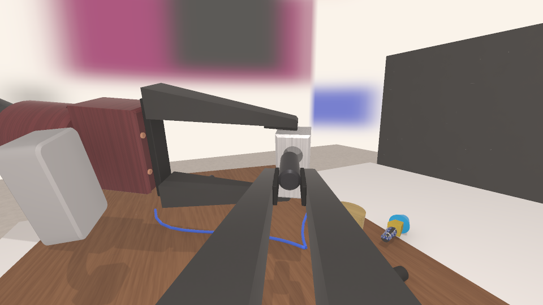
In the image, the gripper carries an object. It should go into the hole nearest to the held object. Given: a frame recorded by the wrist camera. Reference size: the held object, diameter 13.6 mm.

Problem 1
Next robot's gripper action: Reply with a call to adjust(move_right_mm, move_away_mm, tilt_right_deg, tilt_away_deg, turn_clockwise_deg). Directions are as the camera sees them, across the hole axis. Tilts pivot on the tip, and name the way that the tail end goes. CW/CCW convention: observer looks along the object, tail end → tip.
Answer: adjust(1.7, -0.3, -4, 6, 0)
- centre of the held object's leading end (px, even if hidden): (289, 159)
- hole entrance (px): (292, 155)
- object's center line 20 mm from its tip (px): (289, 170)
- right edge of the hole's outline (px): (302, 157)
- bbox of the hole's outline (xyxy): [283, 146, 302, 164]
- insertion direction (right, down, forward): [0.17, -0.40, 0.90]
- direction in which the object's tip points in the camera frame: [0.08, -0.32, 0.94]
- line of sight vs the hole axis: 24.8°
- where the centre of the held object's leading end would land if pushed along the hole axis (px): (290, 155)
